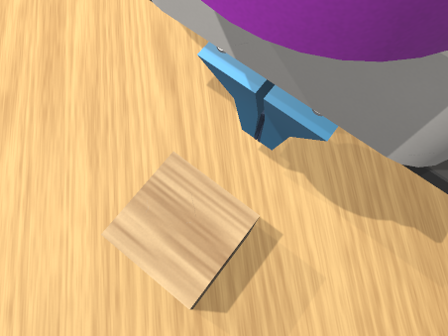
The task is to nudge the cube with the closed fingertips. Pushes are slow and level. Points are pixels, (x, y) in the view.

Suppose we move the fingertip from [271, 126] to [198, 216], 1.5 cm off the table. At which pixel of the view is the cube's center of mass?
[183, 234]

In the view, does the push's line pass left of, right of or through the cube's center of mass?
Through it

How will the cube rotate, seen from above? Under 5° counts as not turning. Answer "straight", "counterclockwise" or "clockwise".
straight
